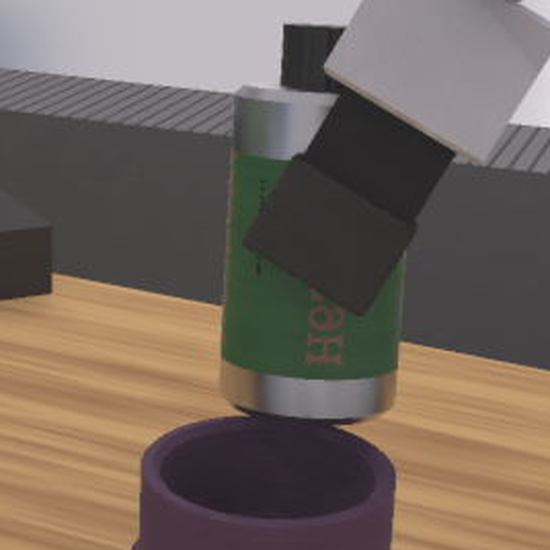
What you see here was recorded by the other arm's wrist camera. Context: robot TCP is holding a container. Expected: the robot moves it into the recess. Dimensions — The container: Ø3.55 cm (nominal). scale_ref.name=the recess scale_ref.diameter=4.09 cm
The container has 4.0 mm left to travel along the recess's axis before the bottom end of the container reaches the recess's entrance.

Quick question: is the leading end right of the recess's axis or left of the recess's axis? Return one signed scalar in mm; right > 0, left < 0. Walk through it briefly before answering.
Leading end at [306, 404], recess at [268, 465]
Gap along the axis ≈ 4.0 mm
Pushed straight in, it lands at [305, 422]
Its miss has a component of 34.2 px right
Scale that way ≈ 5.12 px/mm
Offset = 34.2 / 5.12 = 6.7 mm
Answer: 6.7
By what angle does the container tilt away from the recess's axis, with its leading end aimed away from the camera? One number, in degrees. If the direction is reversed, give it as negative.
-8
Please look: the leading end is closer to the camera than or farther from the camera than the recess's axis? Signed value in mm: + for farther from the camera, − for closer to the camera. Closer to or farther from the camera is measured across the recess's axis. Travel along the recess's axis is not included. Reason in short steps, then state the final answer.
Leading end at [306, 404], recess at [268, 465]
Gap along the axis ≈ 4.0 mm
Pushed straight in, it lands at [305, 422]
Its miss has a component of 45.3 px farther from the camera
Scale that way ≈ 2.12 px/mm
Offset = 45.3 / 2.12 = 21.4 mm
Answer: 21.4
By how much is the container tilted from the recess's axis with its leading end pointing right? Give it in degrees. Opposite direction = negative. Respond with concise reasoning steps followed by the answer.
Leading end at [306, 404]
50 mm back along its center line: [321, 156]
If it were straight, that would be at [320, 163]
The difference has a component of 1.5 px right
At about 5.18 px/mm, that's 1.5 / 5.18 = 0.3 mm
Its rear end leans asin(0.3 / 50) = 0° that way
Answer: 0
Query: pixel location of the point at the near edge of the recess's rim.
[264, 514]
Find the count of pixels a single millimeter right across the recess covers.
5.3
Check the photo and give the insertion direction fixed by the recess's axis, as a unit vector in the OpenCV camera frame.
[-0.03, 0.95, 0.31]
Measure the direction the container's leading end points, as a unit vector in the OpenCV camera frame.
[-0.05, 0.98, 0.17]
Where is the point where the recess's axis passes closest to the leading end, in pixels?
[269, 446]
